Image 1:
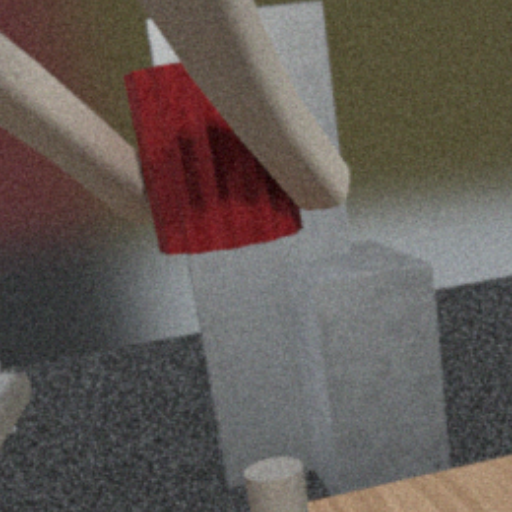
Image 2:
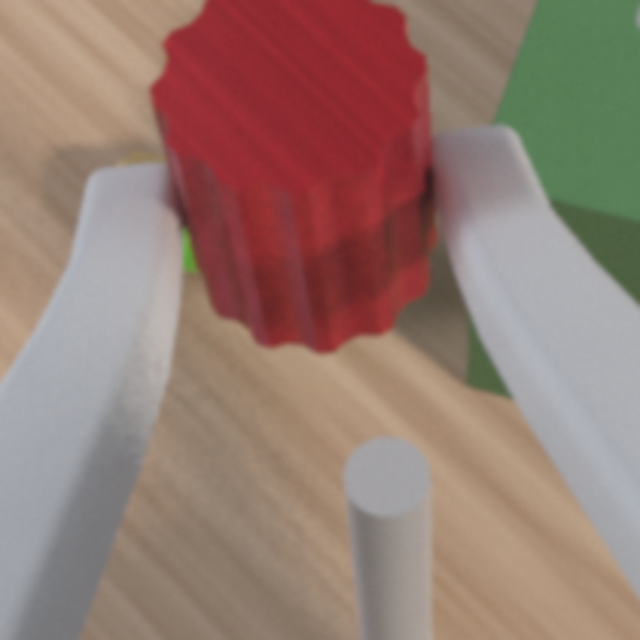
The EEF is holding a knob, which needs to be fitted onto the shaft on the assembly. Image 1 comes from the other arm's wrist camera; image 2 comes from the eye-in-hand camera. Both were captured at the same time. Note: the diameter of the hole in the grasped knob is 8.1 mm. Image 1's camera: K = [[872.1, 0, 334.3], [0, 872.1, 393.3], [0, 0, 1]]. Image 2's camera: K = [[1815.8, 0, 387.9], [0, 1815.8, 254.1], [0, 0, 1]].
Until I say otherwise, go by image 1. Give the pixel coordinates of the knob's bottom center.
(232, 240)
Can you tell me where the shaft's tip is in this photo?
(273, 469)
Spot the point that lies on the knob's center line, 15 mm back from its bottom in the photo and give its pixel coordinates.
(210, 120)
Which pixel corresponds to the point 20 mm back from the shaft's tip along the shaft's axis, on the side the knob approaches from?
(250, 323)
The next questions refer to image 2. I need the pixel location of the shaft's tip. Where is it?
(386, 476)
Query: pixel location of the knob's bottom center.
(316, 248)
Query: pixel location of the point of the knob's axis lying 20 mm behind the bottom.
(291, 92)
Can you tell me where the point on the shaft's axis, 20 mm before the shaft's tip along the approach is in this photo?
(380, 370)
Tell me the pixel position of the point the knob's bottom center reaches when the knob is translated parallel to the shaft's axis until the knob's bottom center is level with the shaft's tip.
(334, 420)
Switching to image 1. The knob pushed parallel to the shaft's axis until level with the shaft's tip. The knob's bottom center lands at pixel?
(265, 449)
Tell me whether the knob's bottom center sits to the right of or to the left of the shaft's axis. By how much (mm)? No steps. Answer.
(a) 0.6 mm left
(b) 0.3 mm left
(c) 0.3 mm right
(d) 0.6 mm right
a
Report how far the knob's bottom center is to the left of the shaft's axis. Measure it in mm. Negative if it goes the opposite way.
0.6
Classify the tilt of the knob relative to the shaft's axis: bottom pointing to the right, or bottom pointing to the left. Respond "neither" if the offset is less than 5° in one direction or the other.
neither
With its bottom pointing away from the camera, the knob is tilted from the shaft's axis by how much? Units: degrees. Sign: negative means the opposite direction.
-1.1
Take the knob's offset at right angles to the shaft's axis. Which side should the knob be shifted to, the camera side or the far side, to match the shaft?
The camera side, 7.3 mm.
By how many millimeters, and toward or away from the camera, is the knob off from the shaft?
7.3 mm away from the camera.
